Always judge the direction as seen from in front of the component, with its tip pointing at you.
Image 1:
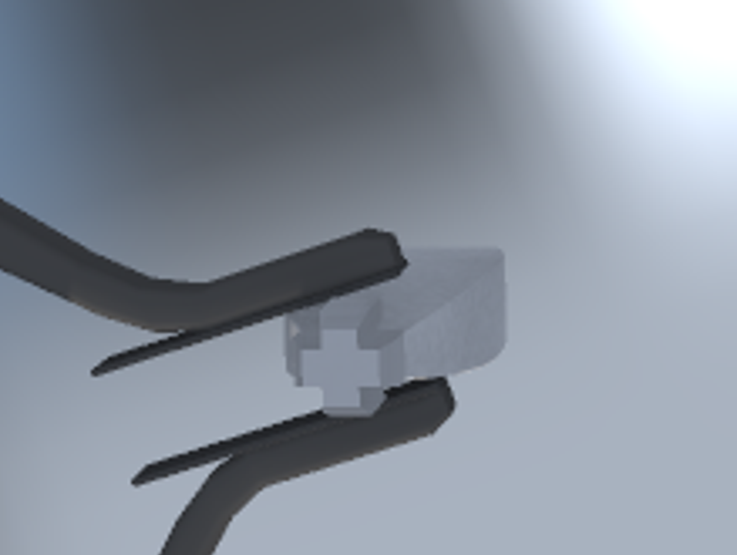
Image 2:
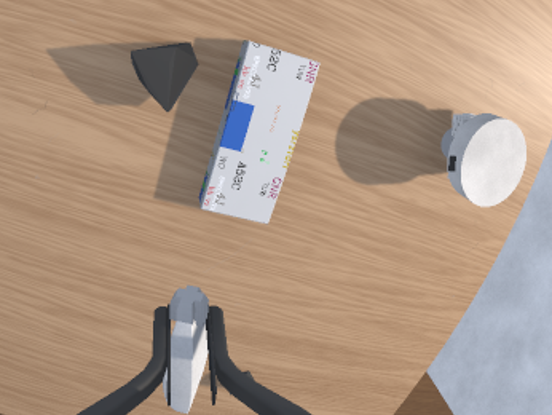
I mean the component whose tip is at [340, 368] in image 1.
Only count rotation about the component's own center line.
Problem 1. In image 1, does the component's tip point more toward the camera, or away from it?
Toward
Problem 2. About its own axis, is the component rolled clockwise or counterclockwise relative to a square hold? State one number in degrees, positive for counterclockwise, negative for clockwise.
-18
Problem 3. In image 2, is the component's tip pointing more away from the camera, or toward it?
Toward
